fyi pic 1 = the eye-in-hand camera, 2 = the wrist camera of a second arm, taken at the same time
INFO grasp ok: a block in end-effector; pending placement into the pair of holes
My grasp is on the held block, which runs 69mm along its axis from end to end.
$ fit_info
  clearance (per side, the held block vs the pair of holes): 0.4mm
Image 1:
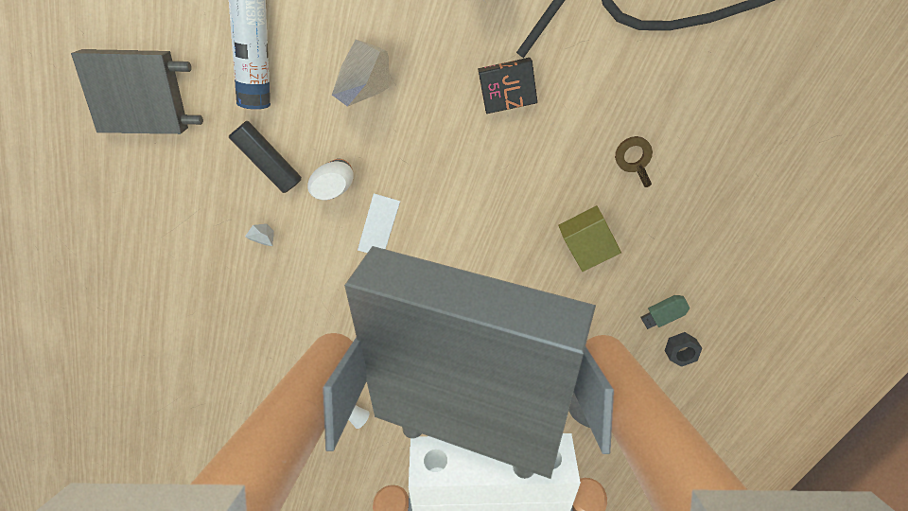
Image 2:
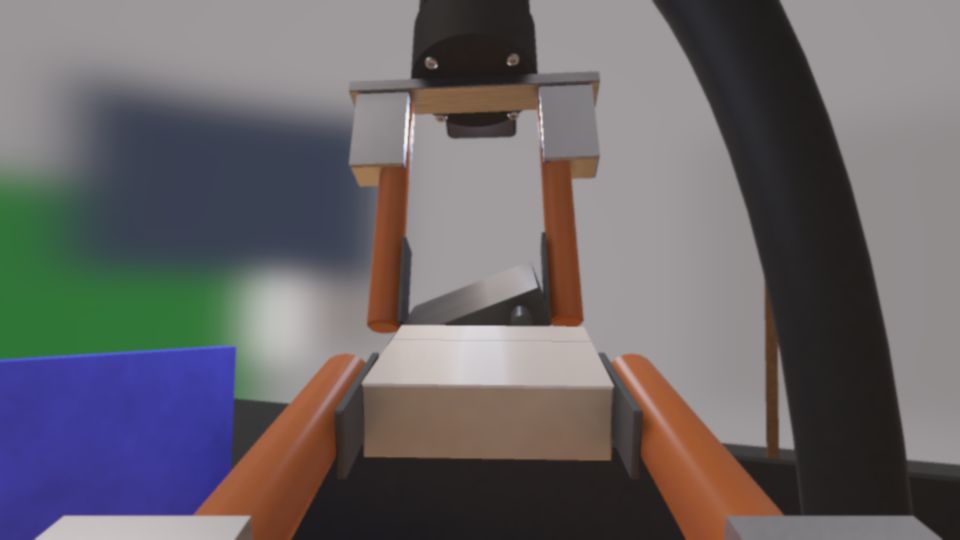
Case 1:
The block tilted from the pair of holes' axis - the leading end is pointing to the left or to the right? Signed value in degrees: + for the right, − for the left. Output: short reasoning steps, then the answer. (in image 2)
Leading end at (466, 347)
50 mm back along its center line: (475, 308)
If it were straight, that would be at (475, 308)
The difference has a component of 0.0 px to the right
At about 2.66 px/mm, that's 0.0 / 2.66 = 0.0 mm
Its tail end leans asin(0.0 / 50) = 0° that way
=> 0
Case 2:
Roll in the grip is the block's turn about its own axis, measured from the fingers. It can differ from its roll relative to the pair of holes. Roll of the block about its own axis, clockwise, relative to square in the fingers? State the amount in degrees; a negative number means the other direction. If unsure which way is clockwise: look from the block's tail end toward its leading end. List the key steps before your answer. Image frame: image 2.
Across its leading end, its midline runs from (402, 371) to (531, 322)
Square in the fingers, that would run from (396, 349) to (536, 345)
So it's rolled about 20° clockwise
=> 20
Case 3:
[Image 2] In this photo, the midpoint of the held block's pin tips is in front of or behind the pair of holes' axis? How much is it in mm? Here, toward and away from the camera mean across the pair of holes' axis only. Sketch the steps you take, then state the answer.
Image 2: leading end at (466, 347), pair of holes at (492, 353)
Image 1: leading end at (467, 448), pair of holes at (492, 459)
Let g be the gap along the axis, d the offset away from image 2's camera, and s the offset to the right in image 2
s ≈ -7.7 mm
In image 2 it looks 1.1 mm out along the axis: 0.3 g - 0.95 d - 0.07 s = 1.1
In image 1 it looks 2.2 mm out along the axis: 0.43 g + 0.86 d + 0.26 s = 2.2
Solving: g = 6.7 mm, d = 1.5 mm
=> 1.5 mm behind
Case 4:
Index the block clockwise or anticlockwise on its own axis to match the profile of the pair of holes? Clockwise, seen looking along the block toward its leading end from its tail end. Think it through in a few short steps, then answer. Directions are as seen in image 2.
Across its leading end, its midline runs from (402, 371) to (531, 322)
Matched to the pair of holes, that would run from (396, 346) to (536, 347)
So it's rolled about 22° clockwise
=> Anticlockwise
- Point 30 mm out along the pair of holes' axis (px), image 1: (496, 407)
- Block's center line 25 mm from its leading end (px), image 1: (467, 404)
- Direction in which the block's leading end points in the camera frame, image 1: [0.00, 0.71, 0.71]
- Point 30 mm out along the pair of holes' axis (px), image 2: (494, 325)
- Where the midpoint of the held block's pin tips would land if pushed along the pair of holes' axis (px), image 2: (464, 354)
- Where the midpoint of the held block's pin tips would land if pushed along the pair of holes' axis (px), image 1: (467, 458)
